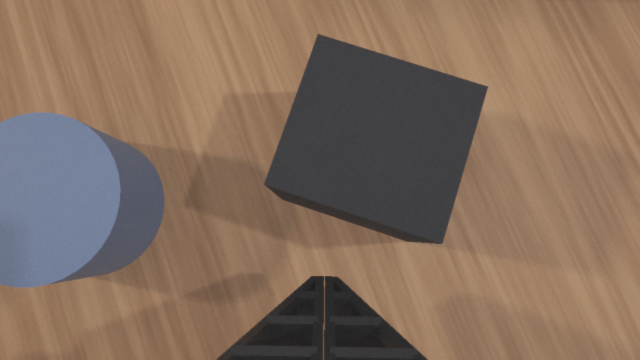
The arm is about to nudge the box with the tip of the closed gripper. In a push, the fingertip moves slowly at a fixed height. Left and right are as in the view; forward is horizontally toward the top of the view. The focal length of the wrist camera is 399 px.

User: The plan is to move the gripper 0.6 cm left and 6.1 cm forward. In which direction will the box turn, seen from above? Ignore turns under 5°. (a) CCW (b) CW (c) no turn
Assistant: b

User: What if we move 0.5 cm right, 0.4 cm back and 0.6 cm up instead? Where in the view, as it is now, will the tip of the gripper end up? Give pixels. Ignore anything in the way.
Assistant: (338, 302)

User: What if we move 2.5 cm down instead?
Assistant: (325, 279)

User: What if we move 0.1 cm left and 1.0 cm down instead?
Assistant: (320, 283)

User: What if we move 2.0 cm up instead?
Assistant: (324, 295)
